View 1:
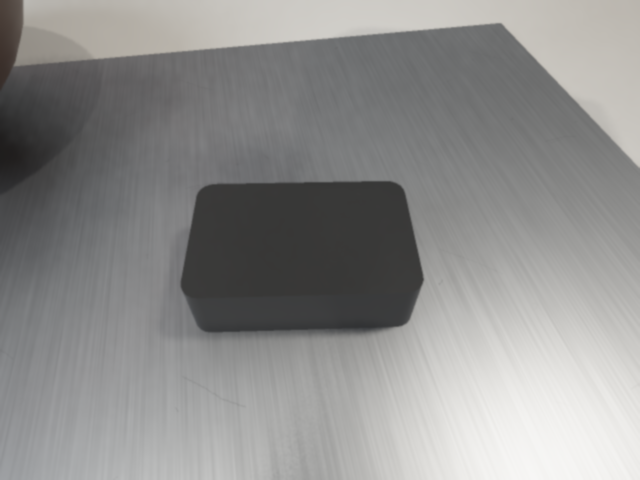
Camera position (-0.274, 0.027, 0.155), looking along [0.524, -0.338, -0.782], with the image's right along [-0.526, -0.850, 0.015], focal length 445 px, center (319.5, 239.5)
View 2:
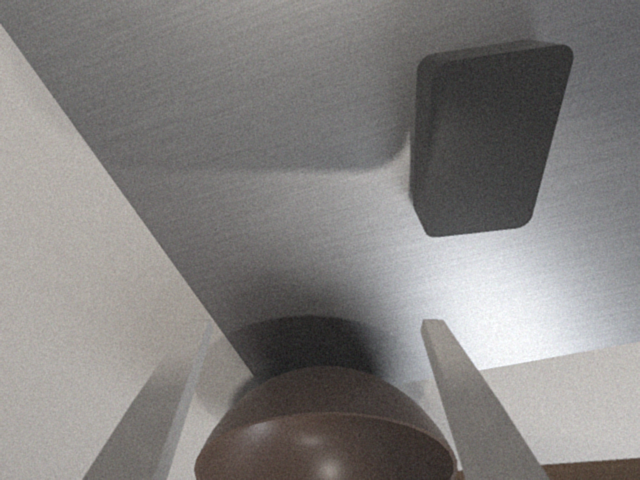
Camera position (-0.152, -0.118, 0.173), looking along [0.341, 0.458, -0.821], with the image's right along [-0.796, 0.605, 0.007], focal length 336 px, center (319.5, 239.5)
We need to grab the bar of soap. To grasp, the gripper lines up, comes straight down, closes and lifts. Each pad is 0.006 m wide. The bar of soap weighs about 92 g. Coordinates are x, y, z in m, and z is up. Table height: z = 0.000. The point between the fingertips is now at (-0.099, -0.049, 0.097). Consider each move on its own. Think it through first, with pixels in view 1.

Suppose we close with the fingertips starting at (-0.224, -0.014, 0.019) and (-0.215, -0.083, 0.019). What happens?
Open fingertips: (339, 346) and (475, 242)
Their height above the table: 0.019 m
Way in: clear.
The fingers overlap it by 0.006 m from their tips.
They meet a corner or a slope.
That's too steep for friction to hold.
Answer: It slips out as the fingers close.

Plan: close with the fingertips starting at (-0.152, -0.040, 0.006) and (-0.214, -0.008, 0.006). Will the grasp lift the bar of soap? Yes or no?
Open fingertips: (298, 205) and (310, 348)
Their height above the table: 0.006 m
Way in: clear.
The fingers overlap it by 0.019 m from their tips.
Width at the pads: 0.054 m
Once gripped, the pads press on it head-on.
Weight: about 92 g
Center of mass: (302, 253), 0.000 m horizontally from the middle of where it's gripped
The pads can hold that.
Answer: Yes

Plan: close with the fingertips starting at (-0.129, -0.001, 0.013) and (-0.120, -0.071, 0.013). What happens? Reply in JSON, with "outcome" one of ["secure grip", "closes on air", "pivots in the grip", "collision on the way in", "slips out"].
Open fingertips: (197, 194) and (320, 132)
Their height above the table: 0.013 m
Way in: clear.
Between the pads: nothing. They close 0.006 m to the side of it.
Answer: {"outcome": "closes on air"}
